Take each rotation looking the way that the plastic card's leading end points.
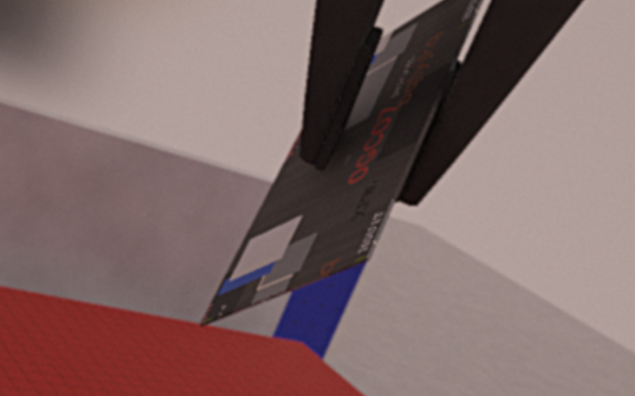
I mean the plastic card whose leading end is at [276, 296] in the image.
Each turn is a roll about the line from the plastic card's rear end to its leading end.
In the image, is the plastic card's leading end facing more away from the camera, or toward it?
Toward
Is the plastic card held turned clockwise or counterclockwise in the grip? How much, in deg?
Counterclockwise, 30°
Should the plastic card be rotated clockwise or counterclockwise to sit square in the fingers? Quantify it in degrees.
Clockwise, 30°
